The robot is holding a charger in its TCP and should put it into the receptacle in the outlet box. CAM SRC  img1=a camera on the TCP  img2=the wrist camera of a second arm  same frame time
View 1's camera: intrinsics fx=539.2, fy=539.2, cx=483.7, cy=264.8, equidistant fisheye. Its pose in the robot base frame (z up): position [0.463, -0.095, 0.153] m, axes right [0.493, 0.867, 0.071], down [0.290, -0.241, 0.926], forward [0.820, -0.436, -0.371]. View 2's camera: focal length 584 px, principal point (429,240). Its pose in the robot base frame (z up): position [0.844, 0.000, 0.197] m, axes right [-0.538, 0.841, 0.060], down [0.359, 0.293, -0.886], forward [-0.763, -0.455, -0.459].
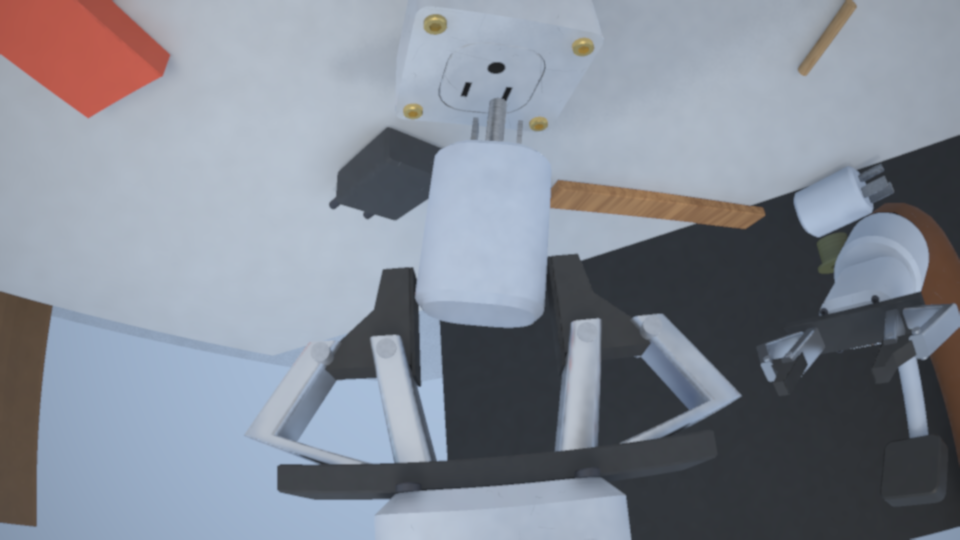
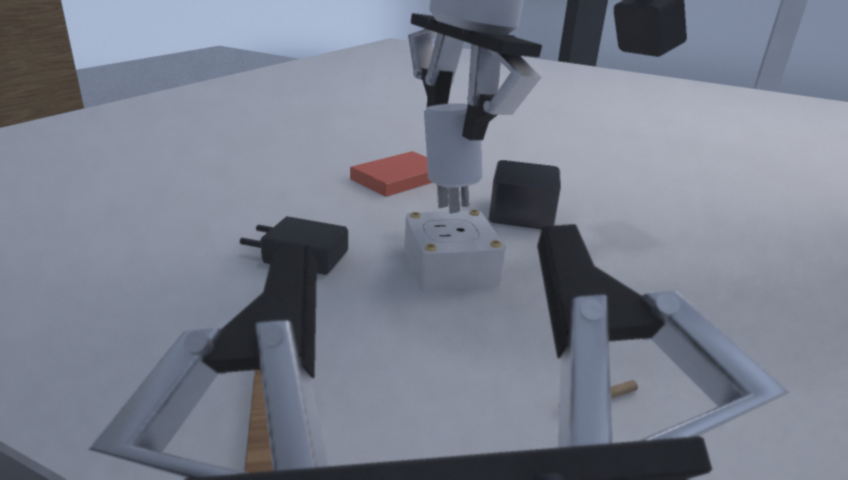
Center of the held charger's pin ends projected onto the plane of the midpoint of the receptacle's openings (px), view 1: (494,76)
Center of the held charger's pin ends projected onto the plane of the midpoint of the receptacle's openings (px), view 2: (454,230)
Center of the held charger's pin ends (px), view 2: (456,208)
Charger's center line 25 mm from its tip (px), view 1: (490,193)
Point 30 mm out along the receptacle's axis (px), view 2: (455,182)
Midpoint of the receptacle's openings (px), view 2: (451,230)
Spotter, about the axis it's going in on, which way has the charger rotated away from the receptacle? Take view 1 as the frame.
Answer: Counterclockwise
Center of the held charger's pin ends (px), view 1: (498,114)
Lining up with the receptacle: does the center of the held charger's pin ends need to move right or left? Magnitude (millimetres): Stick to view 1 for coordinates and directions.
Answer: 1.1 mm left
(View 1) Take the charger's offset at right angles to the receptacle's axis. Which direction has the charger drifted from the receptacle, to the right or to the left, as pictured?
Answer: It has drifted to the right.
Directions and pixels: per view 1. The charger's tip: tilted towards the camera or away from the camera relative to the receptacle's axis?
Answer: Towards
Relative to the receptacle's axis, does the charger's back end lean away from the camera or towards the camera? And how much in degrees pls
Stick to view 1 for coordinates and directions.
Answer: 2° away
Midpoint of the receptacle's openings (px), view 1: (491,80)
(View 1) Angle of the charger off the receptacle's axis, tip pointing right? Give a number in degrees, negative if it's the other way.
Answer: +10
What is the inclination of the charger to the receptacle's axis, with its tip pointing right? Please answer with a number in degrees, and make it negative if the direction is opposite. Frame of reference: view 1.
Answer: +10
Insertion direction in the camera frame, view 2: [-0.06, 0.89, 0.46]
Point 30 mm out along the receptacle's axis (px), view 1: (499,164)
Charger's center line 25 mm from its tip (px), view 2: (454,165)
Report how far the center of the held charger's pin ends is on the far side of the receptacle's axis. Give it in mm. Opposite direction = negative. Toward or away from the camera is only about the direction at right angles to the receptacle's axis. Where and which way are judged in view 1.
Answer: -1.9
